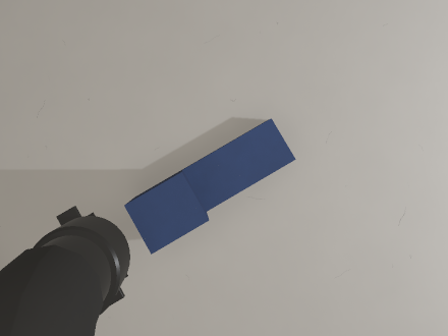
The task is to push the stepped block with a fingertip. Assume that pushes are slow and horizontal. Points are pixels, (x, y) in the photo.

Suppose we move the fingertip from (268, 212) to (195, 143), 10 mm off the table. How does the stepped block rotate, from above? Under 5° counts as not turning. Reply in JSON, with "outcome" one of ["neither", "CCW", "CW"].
{"outcome": "CCW"}
